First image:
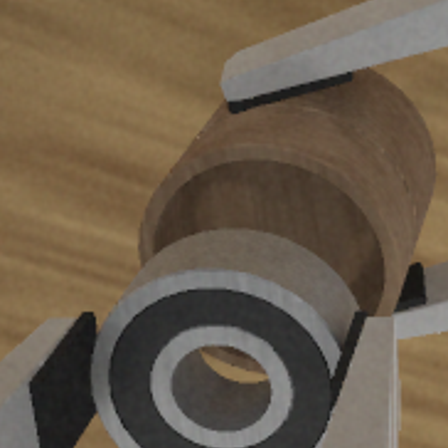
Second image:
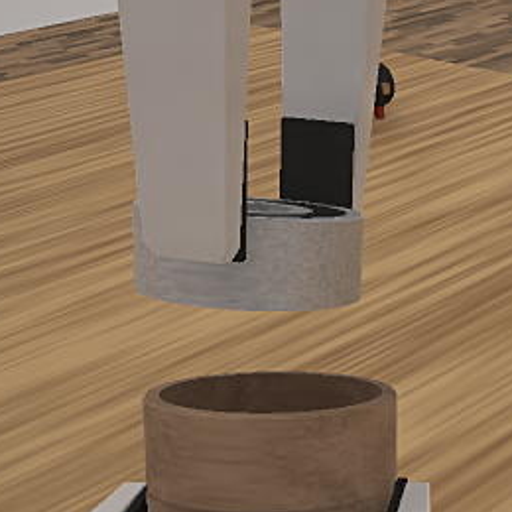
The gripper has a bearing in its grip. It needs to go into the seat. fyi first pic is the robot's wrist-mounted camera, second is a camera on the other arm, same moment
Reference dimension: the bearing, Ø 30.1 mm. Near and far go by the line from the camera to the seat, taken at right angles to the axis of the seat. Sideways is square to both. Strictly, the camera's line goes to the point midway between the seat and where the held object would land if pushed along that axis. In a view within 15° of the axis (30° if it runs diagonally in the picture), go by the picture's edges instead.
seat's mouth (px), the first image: [269, 265]
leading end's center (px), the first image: [244, 341]
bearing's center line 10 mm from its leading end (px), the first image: [224, 382]
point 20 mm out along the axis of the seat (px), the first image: [227, 346]
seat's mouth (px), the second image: [273, 391]
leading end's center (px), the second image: [250, 290]
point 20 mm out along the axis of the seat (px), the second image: [270, 248]
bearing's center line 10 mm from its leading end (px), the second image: [251, 218]
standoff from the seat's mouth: 14.0 mm
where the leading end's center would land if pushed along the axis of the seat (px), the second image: [253, 389]
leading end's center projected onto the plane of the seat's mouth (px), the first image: [272, 286]
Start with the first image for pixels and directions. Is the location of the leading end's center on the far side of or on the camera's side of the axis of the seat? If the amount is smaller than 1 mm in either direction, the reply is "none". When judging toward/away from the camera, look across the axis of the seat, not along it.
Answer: far side
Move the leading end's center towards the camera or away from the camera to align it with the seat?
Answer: towards
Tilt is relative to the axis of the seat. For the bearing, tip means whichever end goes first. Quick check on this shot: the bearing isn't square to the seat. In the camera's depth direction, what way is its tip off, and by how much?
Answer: Away from the camera, 5°
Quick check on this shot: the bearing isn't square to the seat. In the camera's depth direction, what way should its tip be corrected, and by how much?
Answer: Toward the camera, 5°
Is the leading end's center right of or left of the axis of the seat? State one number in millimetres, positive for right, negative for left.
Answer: 1.6
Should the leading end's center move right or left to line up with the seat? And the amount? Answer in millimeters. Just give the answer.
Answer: 1.6 mm left
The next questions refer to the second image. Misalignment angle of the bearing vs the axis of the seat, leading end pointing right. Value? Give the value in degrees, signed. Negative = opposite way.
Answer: -2
